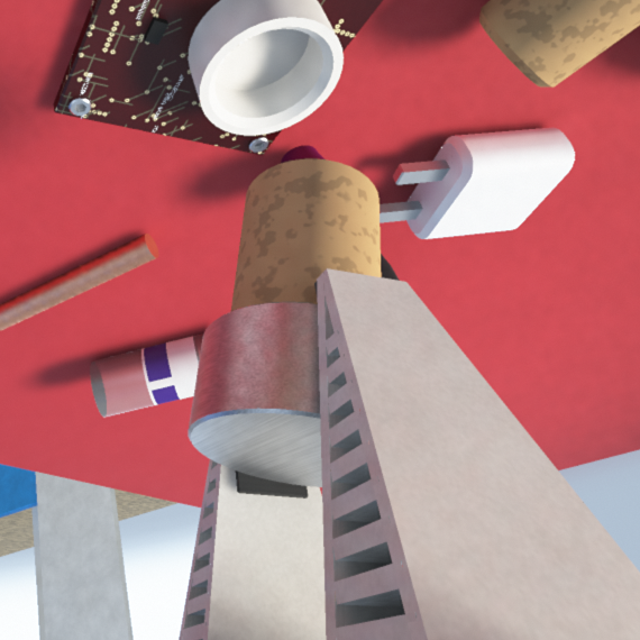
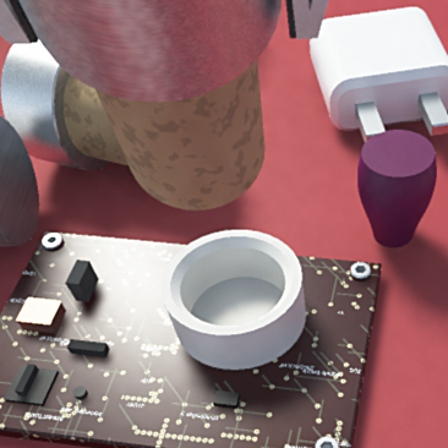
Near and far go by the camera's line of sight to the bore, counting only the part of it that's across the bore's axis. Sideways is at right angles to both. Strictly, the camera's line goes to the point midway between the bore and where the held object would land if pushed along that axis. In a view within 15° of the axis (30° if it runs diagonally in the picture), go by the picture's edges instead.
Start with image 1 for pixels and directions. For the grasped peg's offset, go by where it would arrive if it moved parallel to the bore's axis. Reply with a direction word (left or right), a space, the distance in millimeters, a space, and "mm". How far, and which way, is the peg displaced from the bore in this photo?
left 1 mm
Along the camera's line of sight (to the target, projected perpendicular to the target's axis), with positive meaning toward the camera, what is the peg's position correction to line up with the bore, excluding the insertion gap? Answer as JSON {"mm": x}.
{"mm": -1}
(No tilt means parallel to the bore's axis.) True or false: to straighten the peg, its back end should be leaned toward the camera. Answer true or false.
false
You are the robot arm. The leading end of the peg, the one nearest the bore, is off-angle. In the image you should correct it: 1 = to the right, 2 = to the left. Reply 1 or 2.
2
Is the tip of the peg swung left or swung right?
It's swung right.
